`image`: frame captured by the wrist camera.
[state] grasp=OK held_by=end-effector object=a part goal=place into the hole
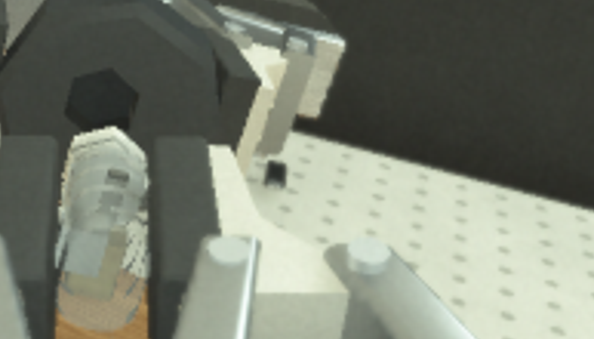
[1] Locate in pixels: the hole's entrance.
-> (101, 104)

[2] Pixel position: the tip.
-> (103, 162)

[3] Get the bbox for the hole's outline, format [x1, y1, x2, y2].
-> [64, 69, 138, 138]

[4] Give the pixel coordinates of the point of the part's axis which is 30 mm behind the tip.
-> (103, 259)

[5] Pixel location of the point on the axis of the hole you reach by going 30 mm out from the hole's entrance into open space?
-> (100, 175)

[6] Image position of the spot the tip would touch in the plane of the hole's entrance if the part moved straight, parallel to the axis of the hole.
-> (104, 101)

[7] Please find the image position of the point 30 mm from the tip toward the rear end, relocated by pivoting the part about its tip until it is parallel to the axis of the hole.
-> (103, 259)

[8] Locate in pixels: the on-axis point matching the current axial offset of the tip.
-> (100, 165)
